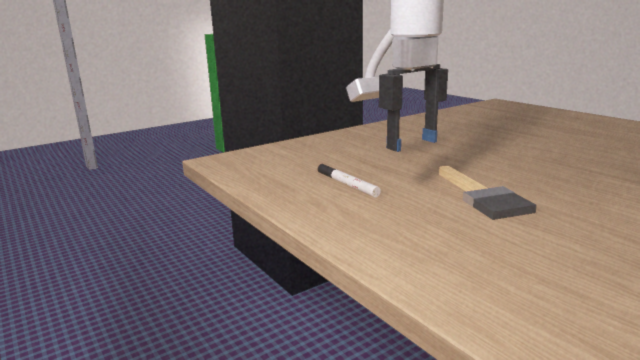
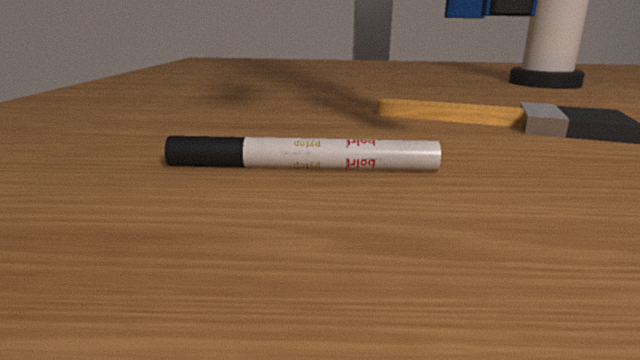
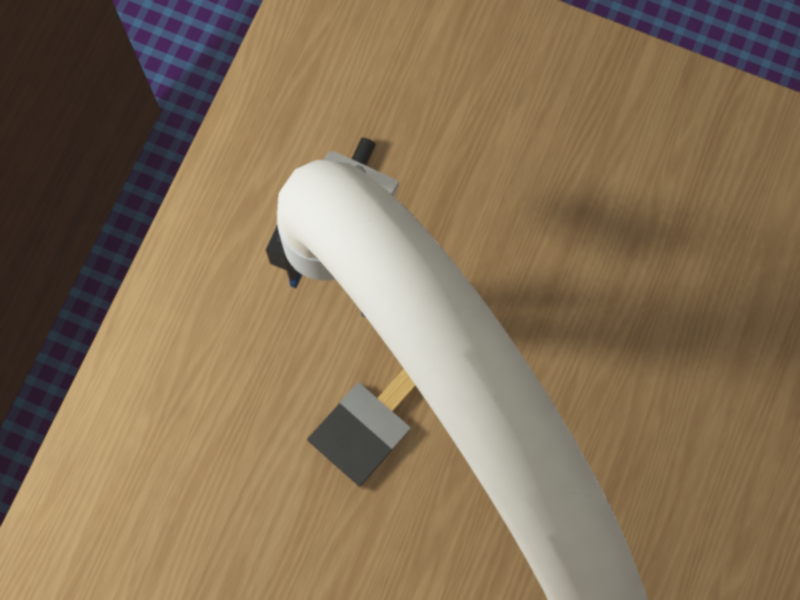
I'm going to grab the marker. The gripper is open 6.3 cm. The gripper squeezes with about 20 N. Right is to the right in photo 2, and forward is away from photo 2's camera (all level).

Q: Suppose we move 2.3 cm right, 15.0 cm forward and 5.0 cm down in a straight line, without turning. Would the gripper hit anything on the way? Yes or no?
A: No
